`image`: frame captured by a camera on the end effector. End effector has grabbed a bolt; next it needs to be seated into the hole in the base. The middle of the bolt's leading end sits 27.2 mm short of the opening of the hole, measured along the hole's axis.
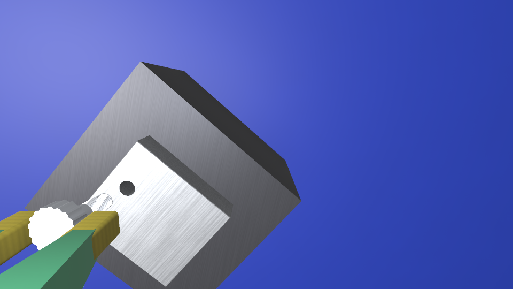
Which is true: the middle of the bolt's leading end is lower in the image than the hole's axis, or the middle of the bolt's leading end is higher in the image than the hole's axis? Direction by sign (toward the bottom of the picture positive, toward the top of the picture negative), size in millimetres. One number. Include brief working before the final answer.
Tip at (105, 200), hole at (127, 188)
Gap along the axis ≈ 27.2 mm
Pushed straight in, it lands at (128, 182)
Its miss has a component of 5.4 px toward the top of the picture
Scale that way ≈ 1.69 px/mm
Offset = 5.4 / 1.69 = 3.2 mm
Final answer: -3.2
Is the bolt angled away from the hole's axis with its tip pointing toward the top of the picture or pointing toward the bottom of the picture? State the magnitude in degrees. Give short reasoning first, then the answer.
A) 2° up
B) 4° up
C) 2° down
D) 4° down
Tip at (105, 200)
30 mm back along its center line: (59, 227)
If it were straight, that would be at (66, 230)
The difference has a component of 2.8 px toward the top of the picture
At about 2.46 px/mm, that's 2.8 / 2.46 = 1.1 mm
Its rear end leans asin(1.1 / 30) = 2° that way, so its tip points toward the bottom of the picture
Final answer: C
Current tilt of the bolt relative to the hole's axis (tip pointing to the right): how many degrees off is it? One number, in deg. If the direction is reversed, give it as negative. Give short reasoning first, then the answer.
Tip at (105, 200)
30 mm back along its center line: (59, 227)
If it were straight, that would be at (66, 230)
The difference has a component of 6.3 px to the left
At about 2.62 px/mm, that's 6.3 / 2.62 = 2.4 mm
Its rear end leans asin(2.4 / 30) = 5° that way, so its tip points to the right
Final answer: 5
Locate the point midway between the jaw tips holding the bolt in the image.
(69, 222)
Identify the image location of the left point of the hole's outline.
(119, 188)
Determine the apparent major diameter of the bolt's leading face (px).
16 px
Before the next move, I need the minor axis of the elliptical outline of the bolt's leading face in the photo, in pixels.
14 px
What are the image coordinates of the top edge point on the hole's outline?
(126, 180)
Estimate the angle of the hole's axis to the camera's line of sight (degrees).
30°
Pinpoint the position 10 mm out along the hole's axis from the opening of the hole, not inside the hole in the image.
(119, 194)
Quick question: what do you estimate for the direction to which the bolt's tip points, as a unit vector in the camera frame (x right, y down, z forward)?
[0.08, -0.15, 0.99]
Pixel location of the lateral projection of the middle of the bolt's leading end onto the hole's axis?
(103, 207)
